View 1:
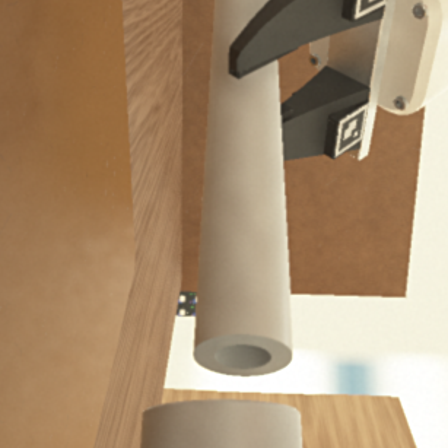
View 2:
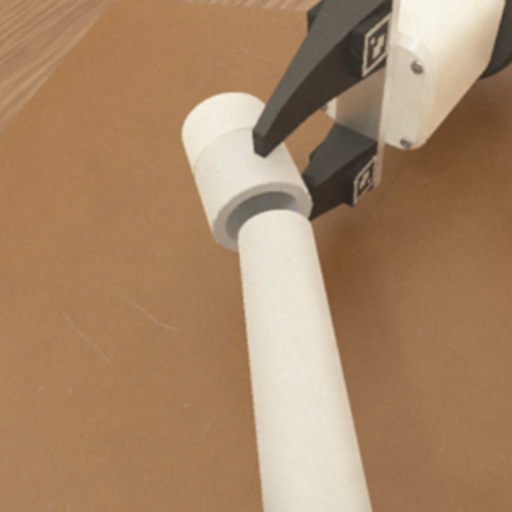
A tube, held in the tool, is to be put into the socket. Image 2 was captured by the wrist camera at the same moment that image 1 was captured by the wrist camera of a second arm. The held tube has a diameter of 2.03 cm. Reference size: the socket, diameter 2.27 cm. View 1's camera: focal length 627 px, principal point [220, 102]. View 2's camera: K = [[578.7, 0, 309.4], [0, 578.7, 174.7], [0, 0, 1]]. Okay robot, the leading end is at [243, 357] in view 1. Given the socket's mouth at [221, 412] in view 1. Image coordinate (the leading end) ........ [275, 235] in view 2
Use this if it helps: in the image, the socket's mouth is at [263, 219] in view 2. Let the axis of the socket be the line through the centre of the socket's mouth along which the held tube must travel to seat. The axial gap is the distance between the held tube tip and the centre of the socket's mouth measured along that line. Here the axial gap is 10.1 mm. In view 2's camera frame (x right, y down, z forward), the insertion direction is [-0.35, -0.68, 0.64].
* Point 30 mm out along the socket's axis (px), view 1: [221, 262]
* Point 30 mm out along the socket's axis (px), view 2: [297, 304]
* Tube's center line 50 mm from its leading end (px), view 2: [302, 414]
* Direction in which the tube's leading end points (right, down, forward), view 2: [-0.16, -0.70, 0.70]
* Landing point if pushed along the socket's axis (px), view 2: [264, 208]
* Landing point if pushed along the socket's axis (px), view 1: [244, 412]
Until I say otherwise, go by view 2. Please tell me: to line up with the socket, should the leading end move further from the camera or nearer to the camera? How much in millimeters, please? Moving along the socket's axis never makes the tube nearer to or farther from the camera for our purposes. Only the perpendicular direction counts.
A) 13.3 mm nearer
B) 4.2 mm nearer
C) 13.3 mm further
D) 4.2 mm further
D
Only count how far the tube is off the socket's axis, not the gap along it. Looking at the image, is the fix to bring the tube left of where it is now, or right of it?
The fix is to bring it left.
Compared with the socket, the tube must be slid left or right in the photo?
Left
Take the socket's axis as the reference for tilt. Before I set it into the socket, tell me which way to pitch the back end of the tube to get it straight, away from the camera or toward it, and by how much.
Away from the camera by 3.7°
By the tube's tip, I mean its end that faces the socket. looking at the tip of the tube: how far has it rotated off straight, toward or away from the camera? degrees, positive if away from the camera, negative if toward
+3.7°
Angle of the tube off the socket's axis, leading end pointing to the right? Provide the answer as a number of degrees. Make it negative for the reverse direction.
10.6
